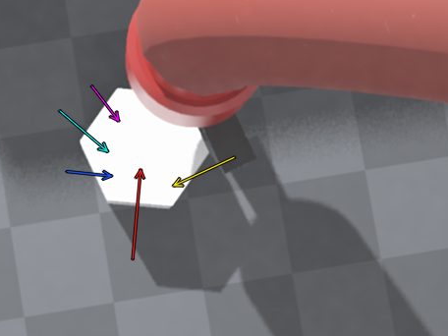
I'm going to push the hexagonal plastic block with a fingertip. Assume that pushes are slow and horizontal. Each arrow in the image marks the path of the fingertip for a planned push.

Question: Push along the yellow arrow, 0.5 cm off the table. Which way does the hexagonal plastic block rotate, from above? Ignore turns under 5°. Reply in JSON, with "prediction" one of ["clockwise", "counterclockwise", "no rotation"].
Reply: {"prediction": "clockwise"}

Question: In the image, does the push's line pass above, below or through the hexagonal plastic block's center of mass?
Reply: Below it

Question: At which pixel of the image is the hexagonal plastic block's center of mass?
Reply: (143, 150)

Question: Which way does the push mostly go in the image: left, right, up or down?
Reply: left
